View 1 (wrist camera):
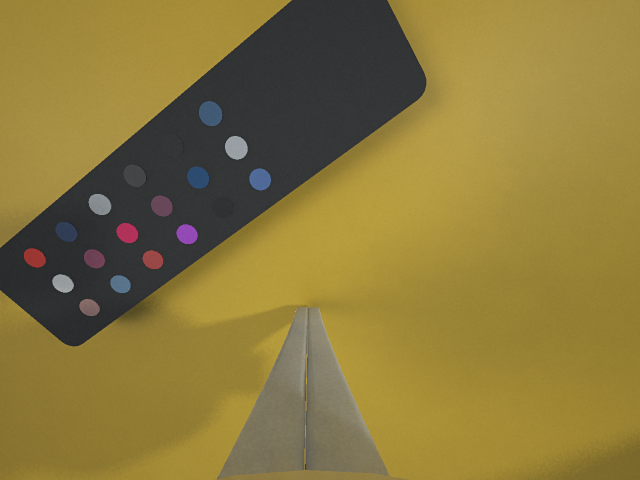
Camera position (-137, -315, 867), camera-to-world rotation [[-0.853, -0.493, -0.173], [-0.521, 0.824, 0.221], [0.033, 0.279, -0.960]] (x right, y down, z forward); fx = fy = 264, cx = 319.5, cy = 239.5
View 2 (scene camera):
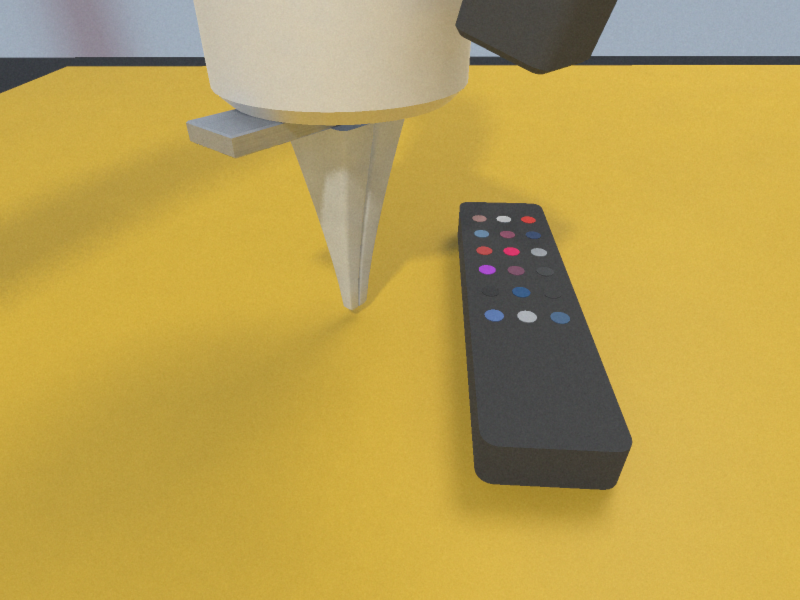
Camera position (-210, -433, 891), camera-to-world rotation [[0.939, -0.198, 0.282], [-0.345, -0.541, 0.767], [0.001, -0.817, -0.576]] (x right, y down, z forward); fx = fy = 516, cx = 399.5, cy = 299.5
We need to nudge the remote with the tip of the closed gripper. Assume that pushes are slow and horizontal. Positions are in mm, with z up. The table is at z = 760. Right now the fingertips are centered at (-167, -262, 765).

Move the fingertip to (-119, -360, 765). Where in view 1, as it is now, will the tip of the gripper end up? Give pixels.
(334, 7)

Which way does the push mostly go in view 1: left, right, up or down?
up

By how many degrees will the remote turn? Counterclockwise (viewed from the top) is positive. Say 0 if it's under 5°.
23
